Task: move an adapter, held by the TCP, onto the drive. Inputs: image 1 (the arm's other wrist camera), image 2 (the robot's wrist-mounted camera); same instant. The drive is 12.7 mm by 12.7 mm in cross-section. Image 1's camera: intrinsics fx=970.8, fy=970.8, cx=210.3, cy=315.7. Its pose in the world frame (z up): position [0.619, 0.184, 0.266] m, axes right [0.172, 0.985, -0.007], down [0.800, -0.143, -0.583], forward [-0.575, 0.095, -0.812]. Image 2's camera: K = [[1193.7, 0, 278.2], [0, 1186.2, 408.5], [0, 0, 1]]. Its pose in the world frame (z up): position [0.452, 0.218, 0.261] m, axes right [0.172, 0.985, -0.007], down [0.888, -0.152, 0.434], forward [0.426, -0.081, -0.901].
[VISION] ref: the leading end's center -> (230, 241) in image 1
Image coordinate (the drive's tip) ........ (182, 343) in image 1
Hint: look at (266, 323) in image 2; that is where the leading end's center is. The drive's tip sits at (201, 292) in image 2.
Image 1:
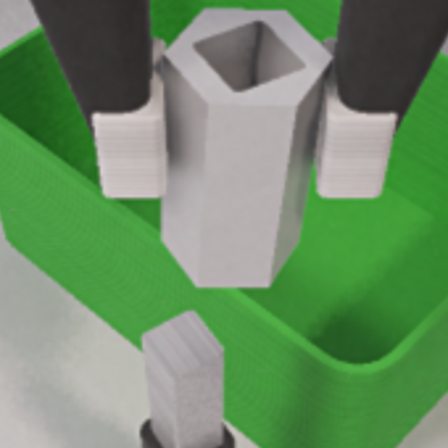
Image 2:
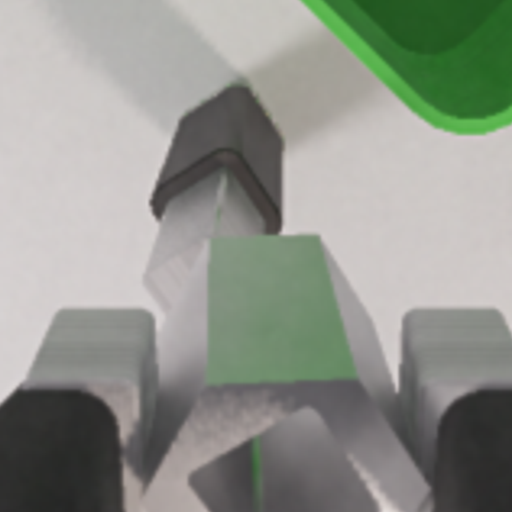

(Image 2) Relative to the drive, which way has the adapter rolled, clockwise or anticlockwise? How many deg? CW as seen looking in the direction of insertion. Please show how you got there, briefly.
Across its leading end, its midline runs from (189, 368) to (345, 276)
Matched to the drive, that would run from (190, 370) to (344, 275)
So it's rolled about 1° clockwise
Answer: clockwise, 1°

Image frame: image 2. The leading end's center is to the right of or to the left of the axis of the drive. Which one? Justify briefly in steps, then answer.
Leading end at (266, 323), drive at (201, 292)
Gap along the axis ≈ 25.7 mm
Pushed straight on, it lands at (269, 255)
Its miss has a component of 63.1 px to the right
Scale that way ≈ 7.11 px/mm
Offset = 63.1 / 7.11 = 8.9 mm
Answer: right

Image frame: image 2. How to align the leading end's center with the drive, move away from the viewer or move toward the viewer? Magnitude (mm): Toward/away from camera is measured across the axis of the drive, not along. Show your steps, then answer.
Image 2: leading end at (266, 323), drive at (201, 292)
Image 1: leading end at (230, 241), drive at (182, 343)
Let g be the gap along the axis, d the offset away from image 2's camera, and s the offset to the right in image 2
s ≈ 8.9 mm
In image 2 it looks 2.1 mm out along the axis: 0.35 g + 0.93 d - 0.07 s = 2.1
In image 1 it looks 18.5 mm out along the axis: 0.56 g - 0.81 d - 0.16 s = 18.5
Solving: g = 25.8 mm, d = -6.8 mm
Answer: away, 6.8 mm

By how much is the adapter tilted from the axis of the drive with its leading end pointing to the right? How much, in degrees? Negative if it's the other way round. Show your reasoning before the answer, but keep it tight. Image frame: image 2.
Leading end at (266, 323)
30 mm back along its center line: (278, 432)
If it were straight, that would be at (261, 435)
The difference has a component of 16.4 px to the right
At about 10.23 px/mm, that's 16.4 / 10.23 = 1.6 mm
Its back end leans asin(1.6 / 30) = 3° that way, so its leading end points to the left
Answer: -3

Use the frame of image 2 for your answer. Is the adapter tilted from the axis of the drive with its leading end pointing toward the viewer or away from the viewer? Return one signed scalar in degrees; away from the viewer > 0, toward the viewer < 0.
1
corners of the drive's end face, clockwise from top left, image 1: (139, 336), (192, 308), (225, 351), (171, 380)
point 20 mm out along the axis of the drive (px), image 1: (179, 283)
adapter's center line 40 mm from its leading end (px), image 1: (247, 70)
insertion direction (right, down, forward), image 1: [0.01, 0.58, 0.81]
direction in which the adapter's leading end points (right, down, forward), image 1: [-0.05, 0.59, 0.80]
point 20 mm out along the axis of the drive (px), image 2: (191, 346)
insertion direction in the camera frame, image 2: [0.01, -0.43, 0.90]
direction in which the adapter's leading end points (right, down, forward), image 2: [-0.05, -0.42, 0.91]
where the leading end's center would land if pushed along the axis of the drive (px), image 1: (229, 321)

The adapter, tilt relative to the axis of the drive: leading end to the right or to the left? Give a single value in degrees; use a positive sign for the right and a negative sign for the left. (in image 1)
-3

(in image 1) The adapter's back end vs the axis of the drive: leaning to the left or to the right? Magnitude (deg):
right, 3°

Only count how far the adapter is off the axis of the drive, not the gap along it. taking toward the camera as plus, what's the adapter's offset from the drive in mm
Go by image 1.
-5.3 mm

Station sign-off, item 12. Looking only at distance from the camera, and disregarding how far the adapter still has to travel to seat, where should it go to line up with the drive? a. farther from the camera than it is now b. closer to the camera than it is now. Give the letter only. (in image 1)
b
